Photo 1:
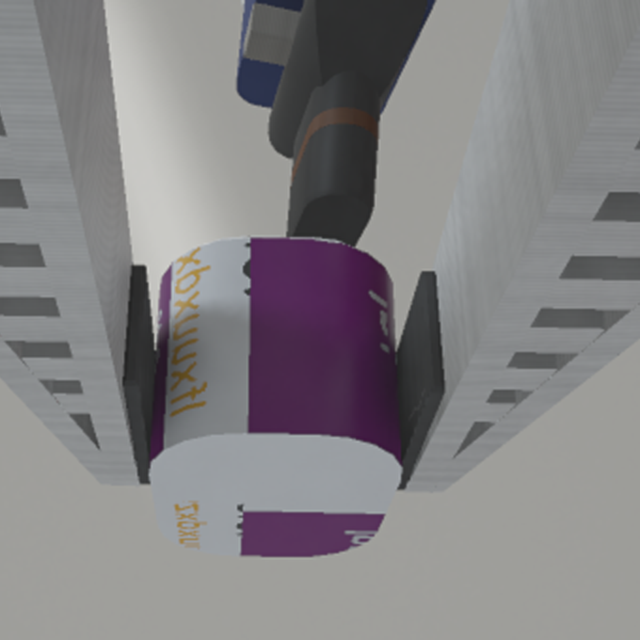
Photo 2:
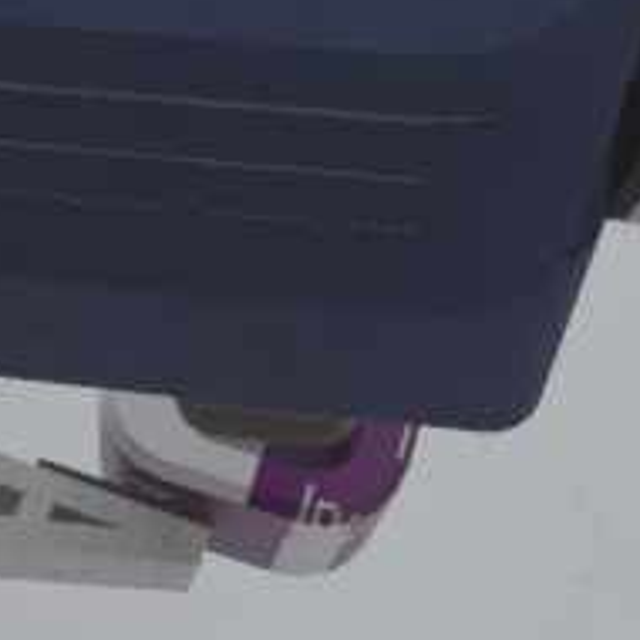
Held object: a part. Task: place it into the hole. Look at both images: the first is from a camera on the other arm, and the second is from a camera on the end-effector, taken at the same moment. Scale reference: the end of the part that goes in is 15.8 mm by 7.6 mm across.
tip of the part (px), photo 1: (327, 235)
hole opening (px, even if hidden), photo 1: (291, 329)
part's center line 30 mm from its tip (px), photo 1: (344, 6)
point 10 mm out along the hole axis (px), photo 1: (291, 251)
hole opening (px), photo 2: (270, 407)
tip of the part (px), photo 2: (267, 400)
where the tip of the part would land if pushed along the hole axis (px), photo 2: (254, 444)
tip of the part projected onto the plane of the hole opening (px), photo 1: (328, 328)
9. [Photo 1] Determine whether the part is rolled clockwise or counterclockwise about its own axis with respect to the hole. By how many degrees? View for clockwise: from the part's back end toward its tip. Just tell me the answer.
counterclockwise, 9°
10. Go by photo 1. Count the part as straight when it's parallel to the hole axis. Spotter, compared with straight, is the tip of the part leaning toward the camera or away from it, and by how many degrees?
Away from the camera, 7°
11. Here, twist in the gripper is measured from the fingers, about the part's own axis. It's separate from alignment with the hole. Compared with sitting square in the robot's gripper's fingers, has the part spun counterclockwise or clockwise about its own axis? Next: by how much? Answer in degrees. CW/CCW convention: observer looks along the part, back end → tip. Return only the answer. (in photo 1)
clockwise, 6°
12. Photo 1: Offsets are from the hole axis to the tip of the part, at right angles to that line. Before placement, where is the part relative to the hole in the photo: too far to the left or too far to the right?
It's too far to the right.
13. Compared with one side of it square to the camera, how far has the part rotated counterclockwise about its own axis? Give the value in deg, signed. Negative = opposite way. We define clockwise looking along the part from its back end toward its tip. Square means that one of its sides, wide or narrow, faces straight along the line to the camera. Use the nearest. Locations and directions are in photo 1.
13
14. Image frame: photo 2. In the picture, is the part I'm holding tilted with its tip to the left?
No
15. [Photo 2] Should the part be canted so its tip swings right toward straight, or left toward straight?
Left
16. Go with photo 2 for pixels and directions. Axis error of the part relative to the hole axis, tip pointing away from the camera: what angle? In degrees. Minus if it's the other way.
4
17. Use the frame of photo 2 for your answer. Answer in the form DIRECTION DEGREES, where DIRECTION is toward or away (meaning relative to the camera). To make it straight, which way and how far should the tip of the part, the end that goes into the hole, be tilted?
toward 4
